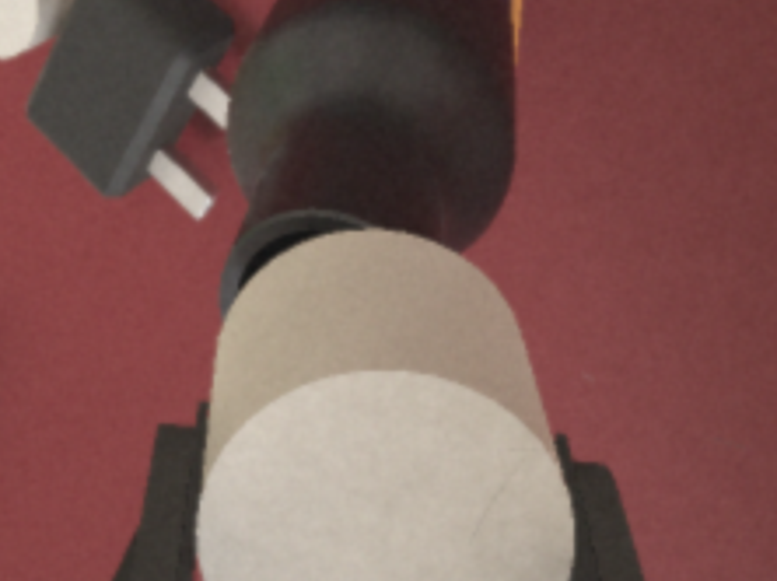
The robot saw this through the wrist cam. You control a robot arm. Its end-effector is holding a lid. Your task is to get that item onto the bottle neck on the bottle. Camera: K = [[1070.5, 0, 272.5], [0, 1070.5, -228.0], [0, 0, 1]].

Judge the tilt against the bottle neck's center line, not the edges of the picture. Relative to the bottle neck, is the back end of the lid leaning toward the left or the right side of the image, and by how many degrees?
Toward the right side, 10 degrees

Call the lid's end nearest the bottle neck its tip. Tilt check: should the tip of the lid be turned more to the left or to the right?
right

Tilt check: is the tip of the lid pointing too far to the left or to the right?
left

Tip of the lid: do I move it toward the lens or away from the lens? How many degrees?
Toward the lens, 2°

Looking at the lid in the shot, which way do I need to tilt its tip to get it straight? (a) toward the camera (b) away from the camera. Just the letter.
a

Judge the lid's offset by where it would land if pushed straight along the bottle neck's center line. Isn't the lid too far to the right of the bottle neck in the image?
Yes
